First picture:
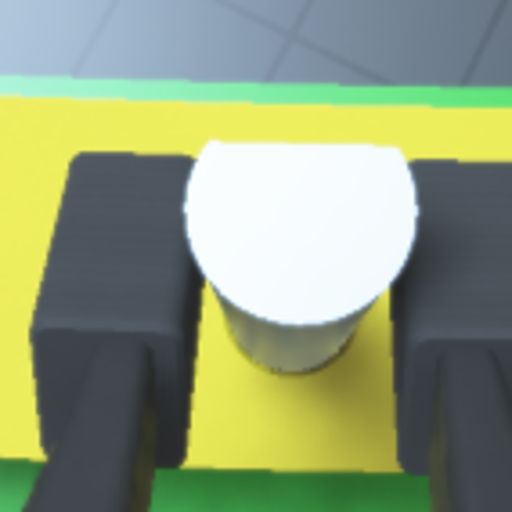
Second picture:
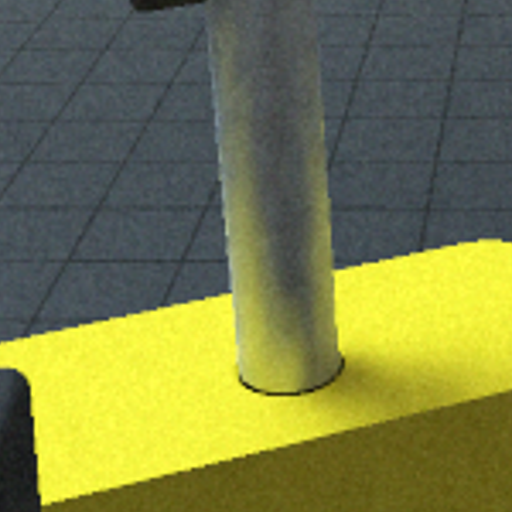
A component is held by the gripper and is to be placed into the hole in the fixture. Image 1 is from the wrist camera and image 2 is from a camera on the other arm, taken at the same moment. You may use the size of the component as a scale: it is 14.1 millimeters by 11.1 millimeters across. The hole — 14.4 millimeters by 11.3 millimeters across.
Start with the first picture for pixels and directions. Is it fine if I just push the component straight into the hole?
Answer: Yes. It's lined up and straight, so push it straight in.
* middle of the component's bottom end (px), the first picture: x=291, y=309
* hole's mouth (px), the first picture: x=291, y=308
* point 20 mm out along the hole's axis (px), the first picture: x=291, y=293
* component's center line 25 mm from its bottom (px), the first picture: x=293, y=290
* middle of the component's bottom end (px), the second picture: x=289, y=365
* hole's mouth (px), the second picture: x=289, y=366
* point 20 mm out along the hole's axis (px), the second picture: x=278, y=238
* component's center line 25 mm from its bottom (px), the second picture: x=276, y=204
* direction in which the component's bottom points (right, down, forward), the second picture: [0.05, 0.92, 0.38]
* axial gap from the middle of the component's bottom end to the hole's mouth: 0.2 mm
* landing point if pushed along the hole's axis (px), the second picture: x=289, y=366
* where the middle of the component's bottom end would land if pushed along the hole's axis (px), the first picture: x=291, y=309
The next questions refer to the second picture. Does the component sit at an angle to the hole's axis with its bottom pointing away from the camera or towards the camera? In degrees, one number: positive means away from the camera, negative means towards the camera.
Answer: 0
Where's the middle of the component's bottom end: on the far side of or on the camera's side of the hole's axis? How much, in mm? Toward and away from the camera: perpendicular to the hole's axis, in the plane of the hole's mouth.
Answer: 0.1 mm to the camera's side
